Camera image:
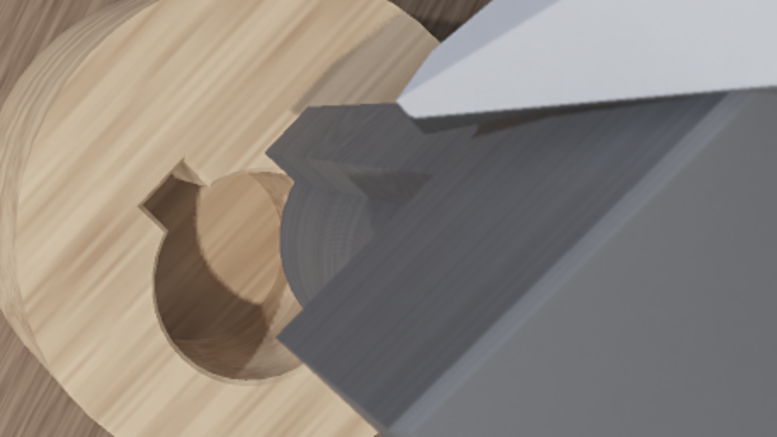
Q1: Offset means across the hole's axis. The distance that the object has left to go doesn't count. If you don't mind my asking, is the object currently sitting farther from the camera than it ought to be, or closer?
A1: farther
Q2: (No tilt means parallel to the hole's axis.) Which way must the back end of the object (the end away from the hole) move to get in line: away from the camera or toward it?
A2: Away from the camera
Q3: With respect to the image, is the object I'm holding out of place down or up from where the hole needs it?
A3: up
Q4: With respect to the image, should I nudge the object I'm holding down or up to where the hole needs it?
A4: down
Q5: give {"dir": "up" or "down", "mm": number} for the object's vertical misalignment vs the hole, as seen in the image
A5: {"dir": "up", "mm": 15.6}
